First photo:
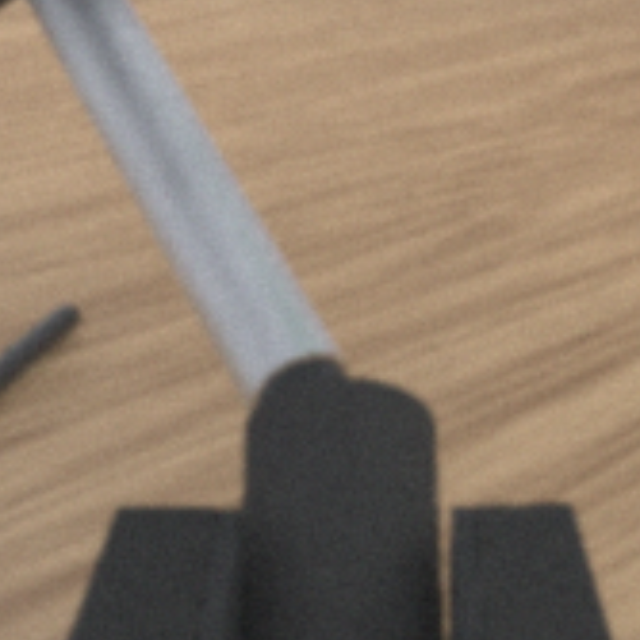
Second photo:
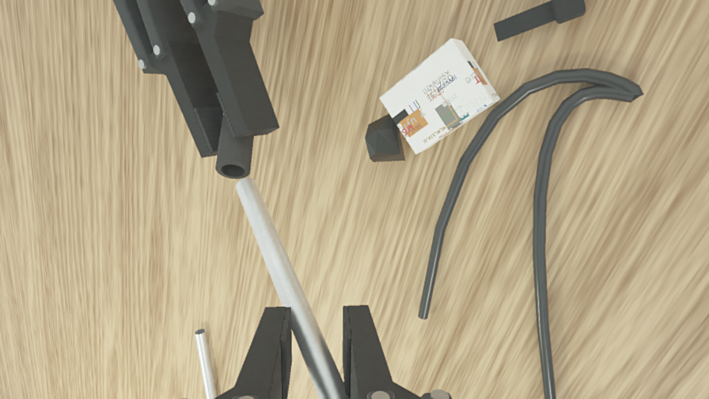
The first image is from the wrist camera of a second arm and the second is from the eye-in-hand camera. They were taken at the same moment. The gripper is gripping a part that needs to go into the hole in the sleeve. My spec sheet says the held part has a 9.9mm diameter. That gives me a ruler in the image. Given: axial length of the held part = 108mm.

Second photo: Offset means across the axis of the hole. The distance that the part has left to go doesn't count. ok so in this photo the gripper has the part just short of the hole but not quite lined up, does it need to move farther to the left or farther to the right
farther to the left
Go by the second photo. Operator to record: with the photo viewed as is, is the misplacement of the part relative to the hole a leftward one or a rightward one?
Rightward
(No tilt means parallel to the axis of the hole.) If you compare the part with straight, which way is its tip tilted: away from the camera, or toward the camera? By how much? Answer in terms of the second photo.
Away from the camera, 15.3 degrees
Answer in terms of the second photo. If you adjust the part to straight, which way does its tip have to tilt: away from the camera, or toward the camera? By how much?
Toward the camera, 15.3 degrees
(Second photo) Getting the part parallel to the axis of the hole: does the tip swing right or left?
right
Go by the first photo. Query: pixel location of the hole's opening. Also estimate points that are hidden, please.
[340, 425]
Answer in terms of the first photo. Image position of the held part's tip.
[300, 392]
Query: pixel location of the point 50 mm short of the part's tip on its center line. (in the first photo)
[117, 70]
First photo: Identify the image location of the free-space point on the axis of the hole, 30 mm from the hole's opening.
[338, 153]
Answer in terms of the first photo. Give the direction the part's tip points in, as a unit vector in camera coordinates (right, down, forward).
[0.46, 0.58, -0.67]
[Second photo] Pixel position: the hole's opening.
[232, 170]
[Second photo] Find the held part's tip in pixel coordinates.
[245, 185]
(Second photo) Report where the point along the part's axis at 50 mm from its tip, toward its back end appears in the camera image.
[281, 269]
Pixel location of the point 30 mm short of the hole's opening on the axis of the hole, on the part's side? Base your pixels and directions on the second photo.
[225, 227]
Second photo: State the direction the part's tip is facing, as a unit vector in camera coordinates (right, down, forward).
[-0.44, -0.72, 0.53]
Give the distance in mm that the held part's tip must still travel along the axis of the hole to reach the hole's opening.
6.9 mm
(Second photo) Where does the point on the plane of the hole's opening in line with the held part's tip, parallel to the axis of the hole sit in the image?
[247, 172]
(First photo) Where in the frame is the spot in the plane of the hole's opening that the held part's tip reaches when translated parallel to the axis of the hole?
[300, 460]
